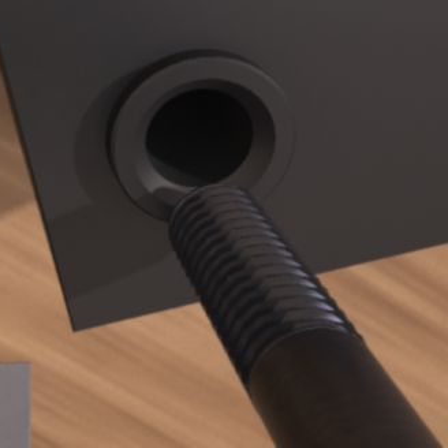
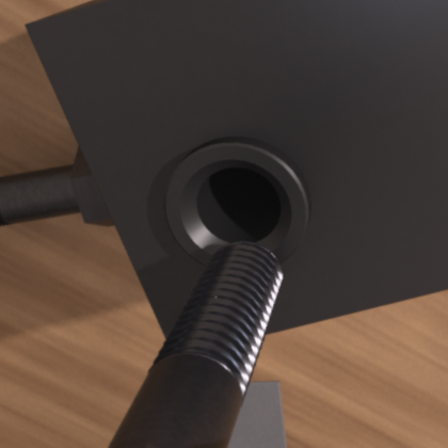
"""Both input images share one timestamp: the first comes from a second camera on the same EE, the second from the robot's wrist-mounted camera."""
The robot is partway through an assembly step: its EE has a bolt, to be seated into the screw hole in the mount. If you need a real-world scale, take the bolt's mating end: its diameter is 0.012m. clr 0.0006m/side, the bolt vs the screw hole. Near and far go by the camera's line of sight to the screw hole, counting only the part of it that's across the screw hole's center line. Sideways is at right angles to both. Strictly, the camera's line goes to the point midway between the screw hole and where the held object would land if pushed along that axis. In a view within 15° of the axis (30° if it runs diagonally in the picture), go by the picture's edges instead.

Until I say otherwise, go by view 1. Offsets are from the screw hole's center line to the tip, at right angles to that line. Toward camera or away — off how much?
8.4 mm away from the camera.
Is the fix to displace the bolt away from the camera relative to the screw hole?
No
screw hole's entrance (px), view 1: [203, 145]
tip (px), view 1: [214, 224]
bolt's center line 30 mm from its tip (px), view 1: [316, 385]
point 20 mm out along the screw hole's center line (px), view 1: [262, 227]
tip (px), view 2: [246, 273]
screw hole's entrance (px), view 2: [235, 211]
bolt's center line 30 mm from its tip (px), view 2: [191, 399]
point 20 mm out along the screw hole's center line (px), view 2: [200, 275]
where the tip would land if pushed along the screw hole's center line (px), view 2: [249, 265]
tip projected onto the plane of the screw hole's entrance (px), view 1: [208, 214]
